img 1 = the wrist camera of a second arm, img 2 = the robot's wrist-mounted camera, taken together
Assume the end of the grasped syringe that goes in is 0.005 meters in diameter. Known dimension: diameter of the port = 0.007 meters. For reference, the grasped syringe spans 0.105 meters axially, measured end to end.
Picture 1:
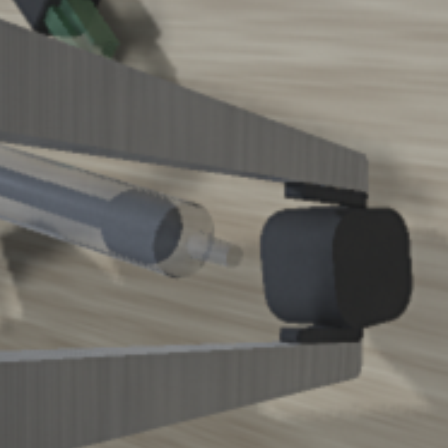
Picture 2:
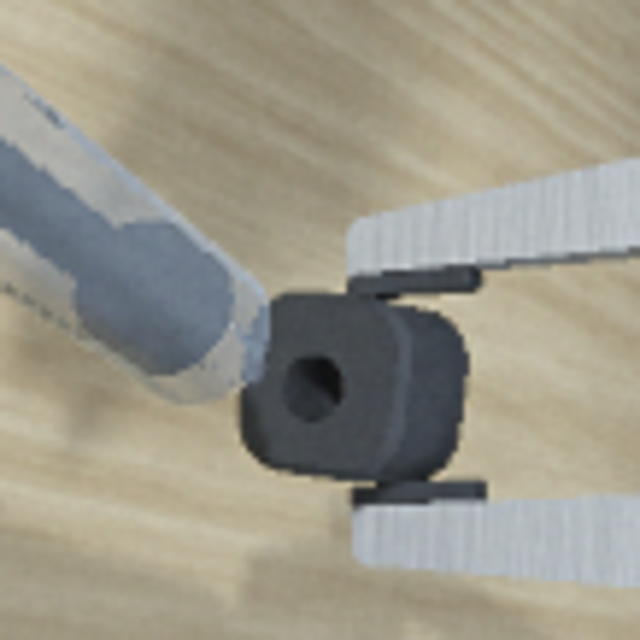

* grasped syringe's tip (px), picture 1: x=234, y=256
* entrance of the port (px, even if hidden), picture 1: x=302, y=266
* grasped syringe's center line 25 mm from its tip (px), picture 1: x=128, y=222
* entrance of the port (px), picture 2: x=313, y=387
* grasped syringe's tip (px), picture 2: x=246, y=366
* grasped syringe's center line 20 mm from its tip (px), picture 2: x=161, y=302
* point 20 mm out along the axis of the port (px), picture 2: x=218, y=376
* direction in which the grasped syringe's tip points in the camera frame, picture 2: [0.29, 0.38, 0.88]
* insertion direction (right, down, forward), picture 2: [0.38, 0.16, 0.91]
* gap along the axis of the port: 15.4 mm
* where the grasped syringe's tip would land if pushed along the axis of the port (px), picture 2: x=317, y=376
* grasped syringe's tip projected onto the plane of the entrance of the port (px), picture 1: x=300, y=259
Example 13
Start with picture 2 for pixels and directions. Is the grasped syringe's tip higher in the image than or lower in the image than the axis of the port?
higher
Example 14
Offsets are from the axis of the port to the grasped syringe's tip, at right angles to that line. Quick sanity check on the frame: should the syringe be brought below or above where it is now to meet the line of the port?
Below
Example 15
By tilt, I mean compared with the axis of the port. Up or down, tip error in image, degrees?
Down 13.3°
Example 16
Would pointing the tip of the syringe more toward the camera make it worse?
No
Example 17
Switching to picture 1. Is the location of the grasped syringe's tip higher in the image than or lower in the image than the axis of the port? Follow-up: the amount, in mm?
1.2 mm higher
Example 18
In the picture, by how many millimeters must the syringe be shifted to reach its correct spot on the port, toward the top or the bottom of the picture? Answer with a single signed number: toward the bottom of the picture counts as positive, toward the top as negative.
+1.2 mm
